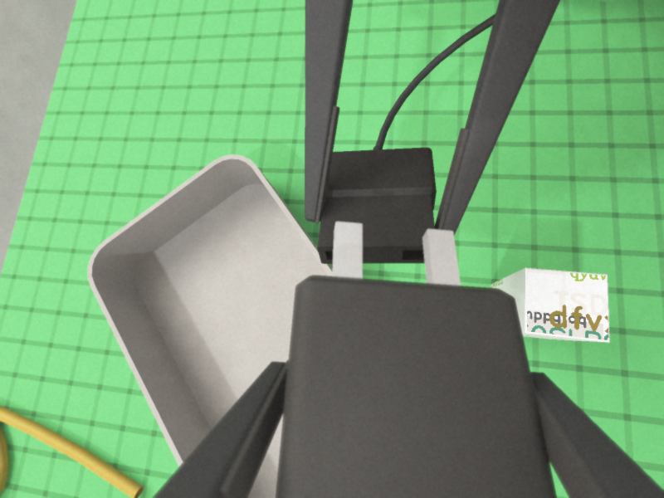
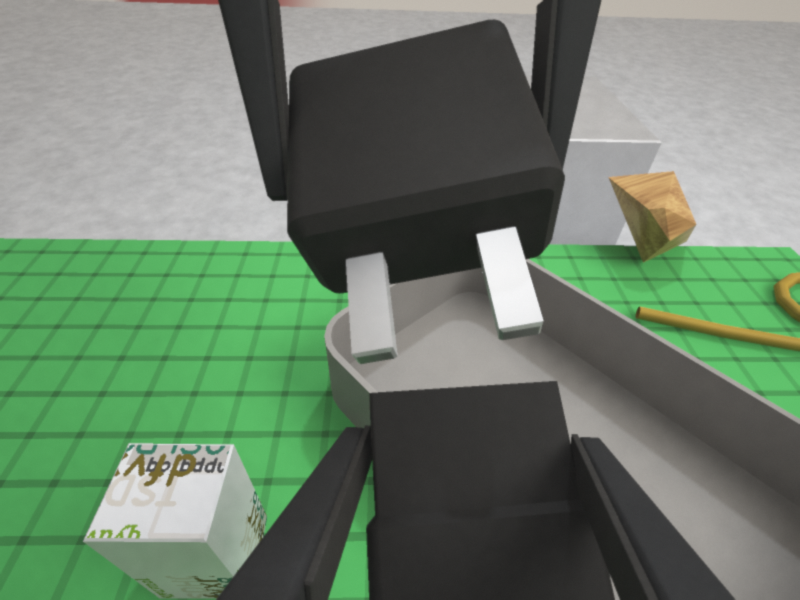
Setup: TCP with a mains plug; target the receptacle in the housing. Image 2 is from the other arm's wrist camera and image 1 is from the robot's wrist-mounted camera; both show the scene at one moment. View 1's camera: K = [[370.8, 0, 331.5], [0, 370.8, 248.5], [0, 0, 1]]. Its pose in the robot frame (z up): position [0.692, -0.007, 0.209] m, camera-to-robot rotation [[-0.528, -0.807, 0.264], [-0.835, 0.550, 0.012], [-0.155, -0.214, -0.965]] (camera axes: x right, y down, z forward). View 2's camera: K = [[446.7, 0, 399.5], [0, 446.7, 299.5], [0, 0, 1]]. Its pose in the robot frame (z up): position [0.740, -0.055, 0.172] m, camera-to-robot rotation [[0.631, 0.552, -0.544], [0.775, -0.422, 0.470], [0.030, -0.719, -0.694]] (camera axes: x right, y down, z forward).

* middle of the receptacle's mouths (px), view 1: [375, 255]
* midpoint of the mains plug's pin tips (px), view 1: [393, 229]
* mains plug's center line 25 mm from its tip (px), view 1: [397, 330]
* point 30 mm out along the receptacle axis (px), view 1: [374, 358]
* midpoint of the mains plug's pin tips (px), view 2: [447, 345]
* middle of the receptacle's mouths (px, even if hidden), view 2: [460, 391]
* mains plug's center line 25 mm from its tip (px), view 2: [424, 215]
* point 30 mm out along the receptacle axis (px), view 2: [442, 247]
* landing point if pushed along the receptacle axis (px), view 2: [450, 370]
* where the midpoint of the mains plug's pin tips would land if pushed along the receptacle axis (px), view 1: [392, 217]
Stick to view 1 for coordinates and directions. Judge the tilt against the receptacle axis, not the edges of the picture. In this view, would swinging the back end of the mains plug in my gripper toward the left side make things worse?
No
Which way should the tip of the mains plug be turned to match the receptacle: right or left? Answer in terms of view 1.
Right
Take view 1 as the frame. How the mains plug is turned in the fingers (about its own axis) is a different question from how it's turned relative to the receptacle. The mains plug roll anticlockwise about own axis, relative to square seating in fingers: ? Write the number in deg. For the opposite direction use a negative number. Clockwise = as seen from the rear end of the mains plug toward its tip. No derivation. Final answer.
-13
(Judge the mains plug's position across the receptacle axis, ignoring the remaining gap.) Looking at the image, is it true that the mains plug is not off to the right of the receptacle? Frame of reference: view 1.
No
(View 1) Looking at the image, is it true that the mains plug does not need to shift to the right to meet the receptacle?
Yes
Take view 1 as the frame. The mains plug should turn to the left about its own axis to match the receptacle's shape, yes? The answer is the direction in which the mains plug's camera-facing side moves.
yes
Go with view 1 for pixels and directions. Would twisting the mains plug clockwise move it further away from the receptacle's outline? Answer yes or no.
Yes
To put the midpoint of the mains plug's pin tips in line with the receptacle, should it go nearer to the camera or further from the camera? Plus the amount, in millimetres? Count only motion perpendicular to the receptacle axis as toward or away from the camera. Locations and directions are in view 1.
16.8 mm further
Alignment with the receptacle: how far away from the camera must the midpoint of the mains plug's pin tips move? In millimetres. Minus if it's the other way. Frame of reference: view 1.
16.8
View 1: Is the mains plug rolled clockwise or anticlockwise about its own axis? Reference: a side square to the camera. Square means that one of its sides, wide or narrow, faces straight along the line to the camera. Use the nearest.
clockwise
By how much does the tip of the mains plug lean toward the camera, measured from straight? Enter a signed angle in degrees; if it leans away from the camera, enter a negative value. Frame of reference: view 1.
6°
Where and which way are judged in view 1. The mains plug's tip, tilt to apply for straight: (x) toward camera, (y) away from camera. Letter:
y
